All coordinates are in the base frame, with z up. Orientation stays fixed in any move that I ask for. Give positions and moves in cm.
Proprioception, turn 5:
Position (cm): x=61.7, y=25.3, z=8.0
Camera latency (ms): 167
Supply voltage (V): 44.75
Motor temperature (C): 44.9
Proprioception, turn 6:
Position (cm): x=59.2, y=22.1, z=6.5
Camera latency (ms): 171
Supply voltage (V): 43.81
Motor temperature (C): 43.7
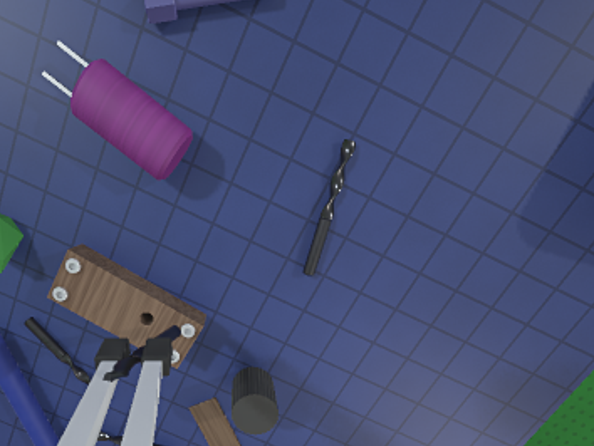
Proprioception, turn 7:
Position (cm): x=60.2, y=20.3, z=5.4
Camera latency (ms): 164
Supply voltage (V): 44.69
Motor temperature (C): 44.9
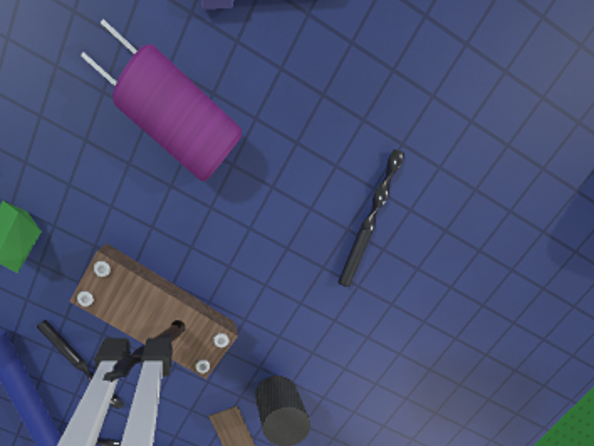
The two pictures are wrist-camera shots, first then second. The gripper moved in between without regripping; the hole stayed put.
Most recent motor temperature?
44.9 C

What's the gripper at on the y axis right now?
20.3 cm
